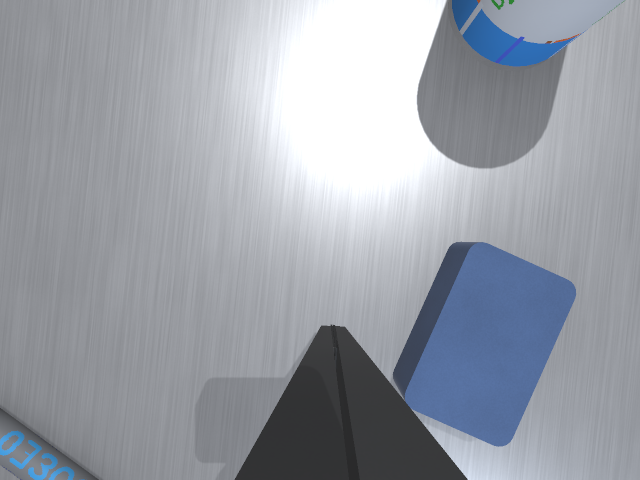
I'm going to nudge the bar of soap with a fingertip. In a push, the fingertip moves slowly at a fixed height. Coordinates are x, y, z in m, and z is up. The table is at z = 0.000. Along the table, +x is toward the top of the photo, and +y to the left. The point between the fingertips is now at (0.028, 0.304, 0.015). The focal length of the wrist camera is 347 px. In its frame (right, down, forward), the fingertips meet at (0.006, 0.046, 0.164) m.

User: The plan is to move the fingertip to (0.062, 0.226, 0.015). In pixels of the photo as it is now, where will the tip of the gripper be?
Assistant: (496, 264)

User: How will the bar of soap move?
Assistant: It slides, and turns clockwise by about 30° (seen from above).

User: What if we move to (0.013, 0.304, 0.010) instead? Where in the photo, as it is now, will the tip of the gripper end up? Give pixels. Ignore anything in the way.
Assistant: (331, 364)
